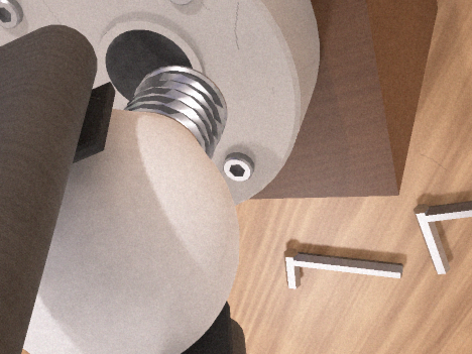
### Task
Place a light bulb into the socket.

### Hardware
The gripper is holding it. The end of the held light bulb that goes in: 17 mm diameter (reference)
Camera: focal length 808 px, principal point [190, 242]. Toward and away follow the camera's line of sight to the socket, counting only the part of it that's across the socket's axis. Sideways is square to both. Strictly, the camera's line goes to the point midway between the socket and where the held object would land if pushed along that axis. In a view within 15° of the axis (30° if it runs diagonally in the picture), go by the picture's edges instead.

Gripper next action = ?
Swing the light bulb's tail end 7 degrees away from the camera, pivoting on its leading end. Move the light bulb 9 mm left and 10 mm away from the camera. Then push it straight in.
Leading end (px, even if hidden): [182, 107]
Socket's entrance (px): [149, 71]
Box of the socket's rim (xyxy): [105, 29, 194, 111]
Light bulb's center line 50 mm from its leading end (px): [77, 296]
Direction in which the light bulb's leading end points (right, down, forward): [0.26, -0.61, 0.75]
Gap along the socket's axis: 16 mm
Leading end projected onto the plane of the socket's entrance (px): [209, 57]
